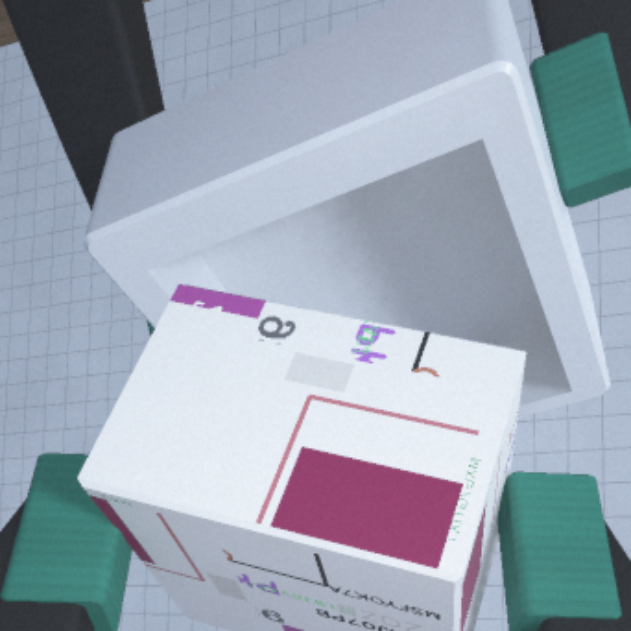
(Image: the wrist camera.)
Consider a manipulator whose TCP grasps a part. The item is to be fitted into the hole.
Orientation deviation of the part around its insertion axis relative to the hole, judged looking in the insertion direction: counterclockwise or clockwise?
clockwise
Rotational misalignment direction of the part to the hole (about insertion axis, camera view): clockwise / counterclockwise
clockwise
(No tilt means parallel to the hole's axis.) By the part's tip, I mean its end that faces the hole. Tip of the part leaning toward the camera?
Yes
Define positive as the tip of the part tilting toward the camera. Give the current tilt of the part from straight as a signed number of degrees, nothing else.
8
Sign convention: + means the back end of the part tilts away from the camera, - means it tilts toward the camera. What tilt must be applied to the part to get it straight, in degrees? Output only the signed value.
-8
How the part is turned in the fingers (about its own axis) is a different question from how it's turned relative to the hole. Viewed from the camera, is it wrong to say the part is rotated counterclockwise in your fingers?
No
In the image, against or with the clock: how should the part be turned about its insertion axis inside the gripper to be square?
with the clock
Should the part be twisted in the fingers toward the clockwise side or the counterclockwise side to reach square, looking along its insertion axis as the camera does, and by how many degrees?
the clockwise side, 9 degrees
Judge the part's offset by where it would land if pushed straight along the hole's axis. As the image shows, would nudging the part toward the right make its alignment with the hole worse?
No
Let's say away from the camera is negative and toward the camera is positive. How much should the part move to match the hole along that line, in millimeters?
-4 mm
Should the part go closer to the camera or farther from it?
Farther
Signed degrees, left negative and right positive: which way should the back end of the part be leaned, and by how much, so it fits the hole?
+18°
